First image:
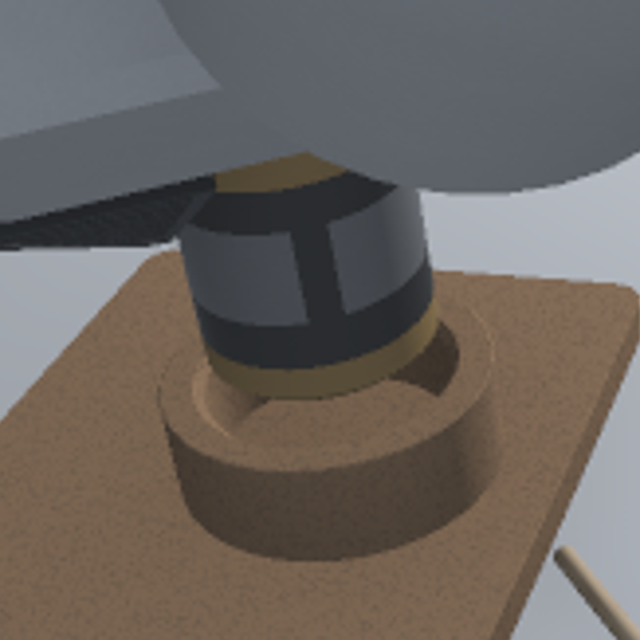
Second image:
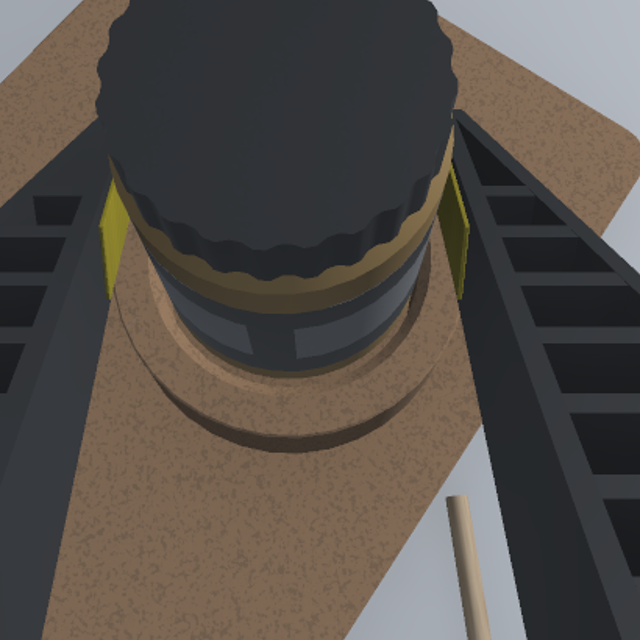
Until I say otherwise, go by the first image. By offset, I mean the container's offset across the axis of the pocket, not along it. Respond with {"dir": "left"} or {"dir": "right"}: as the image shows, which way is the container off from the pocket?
{"dir": "right"}
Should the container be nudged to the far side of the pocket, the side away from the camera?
Yes
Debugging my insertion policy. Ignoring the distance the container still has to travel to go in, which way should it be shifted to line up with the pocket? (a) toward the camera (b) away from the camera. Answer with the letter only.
b
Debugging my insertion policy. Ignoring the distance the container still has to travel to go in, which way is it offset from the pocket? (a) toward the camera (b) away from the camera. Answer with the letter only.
a
